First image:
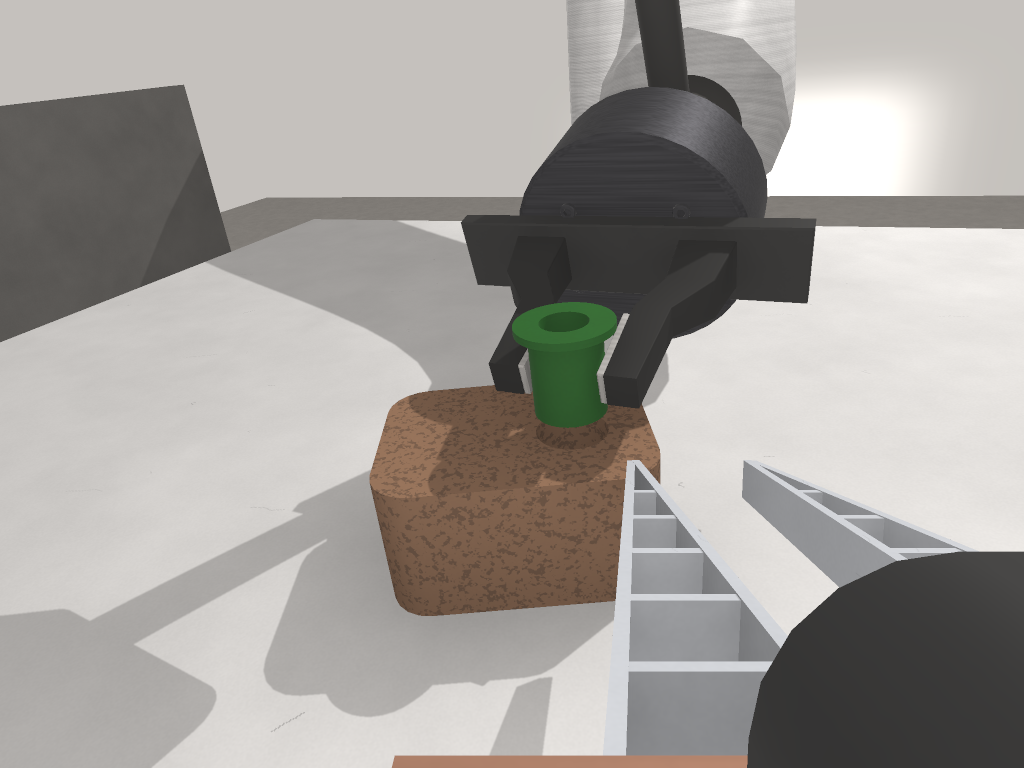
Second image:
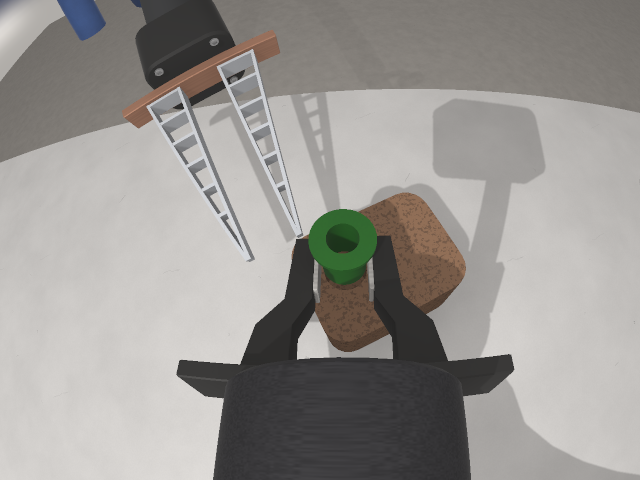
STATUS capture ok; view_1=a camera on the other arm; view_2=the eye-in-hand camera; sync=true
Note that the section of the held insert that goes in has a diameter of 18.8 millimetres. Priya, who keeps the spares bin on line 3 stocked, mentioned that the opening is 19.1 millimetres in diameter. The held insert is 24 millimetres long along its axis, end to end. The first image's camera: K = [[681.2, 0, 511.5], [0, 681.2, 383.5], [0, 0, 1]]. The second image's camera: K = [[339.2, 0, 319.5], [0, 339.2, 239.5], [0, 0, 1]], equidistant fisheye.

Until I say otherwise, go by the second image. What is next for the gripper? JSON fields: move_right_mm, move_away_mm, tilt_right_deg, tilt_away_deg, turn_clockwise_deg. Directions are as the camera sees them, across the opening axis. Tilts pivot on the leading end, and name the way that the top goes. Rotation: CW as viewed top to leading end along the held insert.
{"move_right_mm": 0.1, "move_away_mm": -0.1, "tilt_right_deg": -1, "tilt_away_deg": -1, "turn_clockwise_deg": 0}

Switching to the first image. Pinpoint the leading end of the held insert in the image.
(571, 408)

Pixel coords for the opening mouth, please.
(572, 429)

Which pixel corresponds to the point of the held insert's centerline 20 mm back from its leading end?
(565, 338)

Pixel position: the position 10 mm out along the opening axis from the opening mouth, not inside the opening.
(570, 396)

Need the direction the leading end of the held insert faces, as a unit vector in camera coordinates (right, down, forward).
[0.11, 0.88, 0.46]

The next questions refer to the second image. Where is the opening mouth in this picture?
(345, 269)

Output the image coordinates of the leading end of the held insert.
(344, 264)

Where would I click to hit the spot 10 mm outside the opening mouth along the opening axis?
(344, 261)

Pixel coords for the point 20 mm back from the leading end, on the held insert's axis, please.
(343, 243)

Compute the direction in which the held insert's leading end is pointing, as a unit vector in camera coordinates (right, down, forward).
[0.09, 0.46, 0.88]

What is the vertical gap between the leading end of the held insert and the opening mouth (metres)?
0.0065 m

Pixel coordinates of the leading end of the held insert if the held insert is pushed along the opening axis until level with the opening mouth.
(345, 269)

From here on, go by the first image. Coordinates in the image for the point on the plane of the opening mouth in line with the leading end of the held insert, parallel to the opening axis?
(572, 430)

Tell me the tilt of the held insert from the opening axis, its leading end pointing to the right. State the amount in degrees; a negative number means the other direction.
+1
